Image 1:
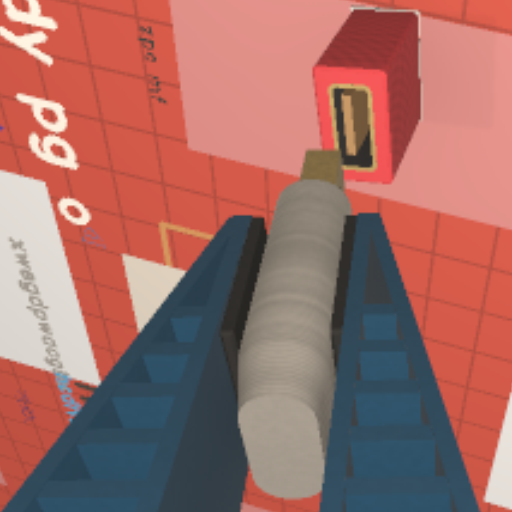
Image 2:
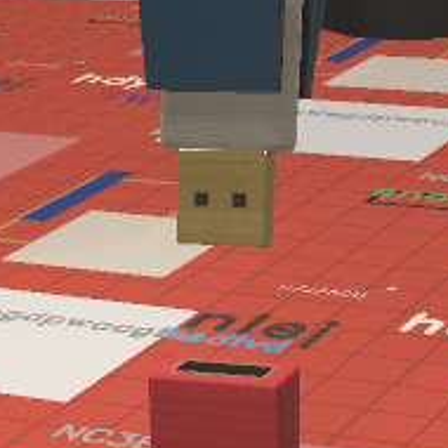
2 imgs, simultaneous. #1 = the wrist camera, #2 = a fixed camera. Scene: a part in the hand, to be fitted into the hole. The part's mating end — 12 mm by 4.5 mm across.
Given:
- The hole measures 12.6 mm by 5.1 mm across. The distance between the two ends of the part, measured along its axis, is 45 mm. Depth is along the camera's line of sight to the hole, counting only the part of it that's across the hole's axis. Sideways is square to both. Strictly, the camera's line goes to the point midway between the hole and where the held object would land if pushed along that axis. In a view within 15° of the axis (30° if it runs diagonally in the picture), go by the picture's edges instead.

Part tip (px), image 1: (328, 189)
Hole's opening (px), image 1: (353, 128)
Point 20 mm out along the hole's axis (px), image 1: (312, 203)
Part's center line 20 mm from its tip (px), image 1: (312, 282)
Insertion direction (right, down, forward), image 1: [0.21, -0.68, 0.71]
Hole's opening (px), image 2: (224, 369)
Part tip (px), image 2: (224, 245)
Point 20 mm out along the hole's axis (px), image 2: (221, 217)
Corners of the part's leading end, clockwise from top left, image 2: (175, 243), (187, 243), (273, 247), (262, 247)
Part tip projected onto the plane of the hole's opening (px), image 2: (226, 366)
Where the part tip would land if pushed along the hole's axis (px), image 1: (360, 129)
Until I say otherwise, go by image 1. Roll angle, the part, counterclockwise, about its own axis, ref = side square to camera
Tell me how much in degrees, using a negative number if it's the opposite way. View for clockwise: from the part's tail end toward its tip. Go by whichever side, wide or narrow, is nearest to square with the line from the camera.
14
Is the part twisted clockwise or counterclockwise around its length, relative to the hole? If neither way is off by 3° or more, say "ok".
ok
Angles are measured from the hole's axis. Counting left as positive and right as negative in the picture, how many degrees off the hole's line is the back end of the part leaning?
-10°
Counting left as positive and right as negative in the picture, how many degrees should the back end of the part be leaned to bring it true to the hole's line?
10°
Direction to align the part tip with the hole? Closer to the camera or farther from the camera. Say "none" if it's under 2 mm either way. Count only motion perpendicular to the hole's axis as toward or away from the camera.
none
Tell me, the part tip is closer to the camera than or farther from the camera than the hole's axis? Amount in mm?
0.5 mm closer
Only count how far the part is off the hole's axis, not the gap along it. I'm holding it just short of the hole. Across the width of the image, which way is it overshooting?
To the right.
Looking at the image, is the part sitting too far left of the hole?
No
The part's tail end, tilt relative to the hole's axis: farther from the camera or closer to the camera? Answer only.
Closer
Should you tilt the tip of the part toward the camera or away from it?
toward
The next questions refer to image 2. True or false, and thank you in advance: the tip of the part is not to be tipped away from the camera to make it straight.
False
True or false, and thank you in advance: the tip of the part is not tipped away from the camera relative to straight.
True
